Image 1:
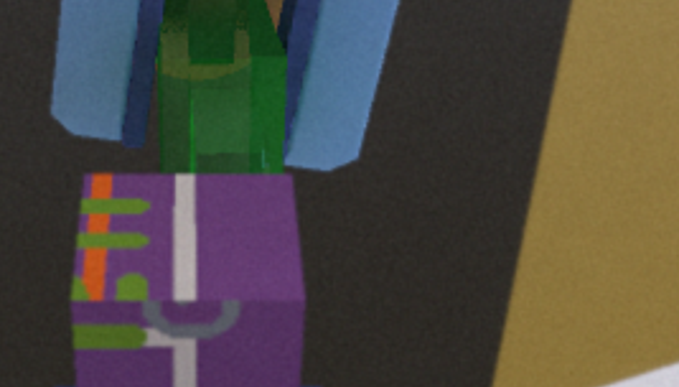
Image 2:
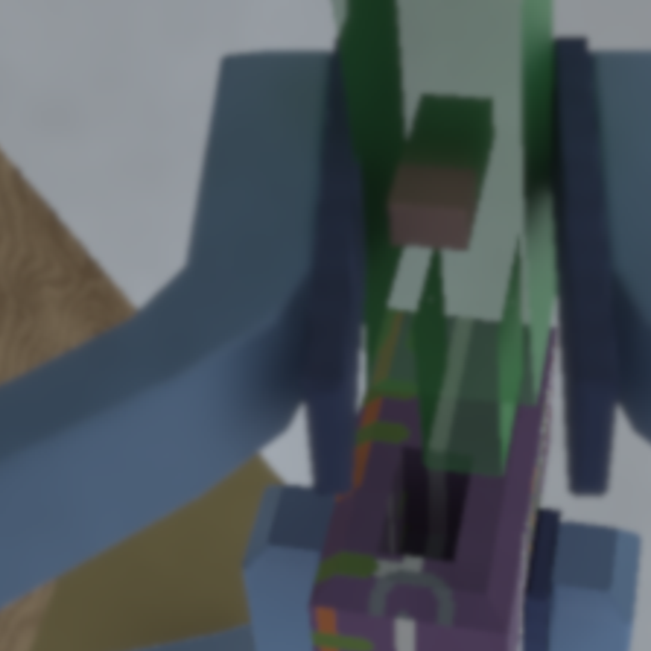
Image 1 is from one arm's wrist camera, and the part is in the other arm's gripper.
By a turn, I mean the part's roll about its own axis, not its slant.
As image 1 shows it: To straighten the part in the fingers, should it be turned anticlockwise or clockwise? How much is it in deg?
10° clockwise
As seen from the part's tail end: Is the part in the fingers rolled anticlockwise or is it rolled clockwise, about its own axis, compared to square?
clockwise
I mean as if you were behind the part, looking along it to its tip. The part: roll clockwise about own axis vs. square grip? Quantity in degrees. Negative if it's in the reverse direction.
10
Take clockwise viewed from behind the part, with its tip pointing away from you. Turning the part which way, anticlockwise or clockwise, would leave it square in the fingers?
anticlockwise
